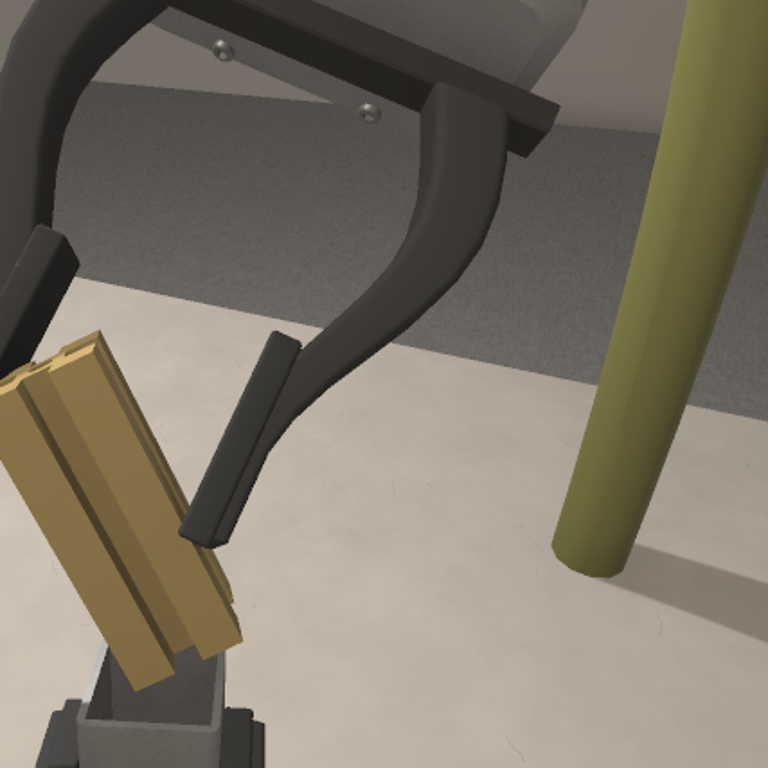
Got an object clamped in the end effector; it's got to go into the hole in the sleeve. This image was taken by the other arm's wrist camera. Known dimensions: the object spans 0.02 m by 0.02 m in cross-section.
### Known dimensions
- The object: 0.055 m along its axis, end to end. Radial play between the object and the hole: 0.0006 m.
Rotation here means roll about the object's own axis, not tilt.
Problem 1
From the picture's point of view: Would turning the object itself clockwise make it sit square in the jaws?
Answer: Yes
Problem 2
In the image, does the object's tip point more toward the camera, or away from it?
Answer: Away
